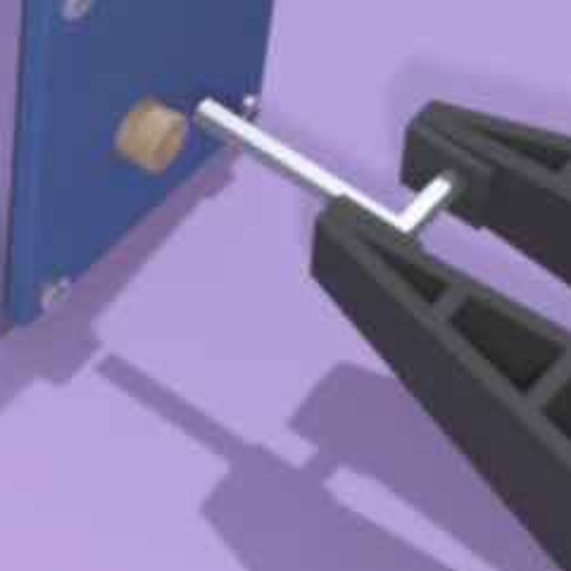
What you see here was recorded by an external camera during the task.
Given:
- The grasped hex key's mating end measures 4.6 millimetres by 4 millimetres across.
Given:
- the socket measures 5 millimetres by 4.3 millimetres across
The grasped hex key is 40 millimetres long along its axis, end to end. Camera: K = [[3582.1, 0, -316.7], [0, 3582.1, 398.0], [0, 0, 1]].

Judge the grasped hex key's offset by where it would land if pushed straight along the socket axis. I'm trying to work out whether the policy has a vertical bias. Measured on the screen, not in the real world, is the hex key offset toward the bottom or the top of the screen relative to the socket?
Top
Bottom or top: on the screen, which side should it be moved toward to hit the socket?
bottom
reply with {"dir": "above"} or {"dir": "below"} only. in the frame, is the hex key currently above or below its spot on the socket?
{"dir": "above"}
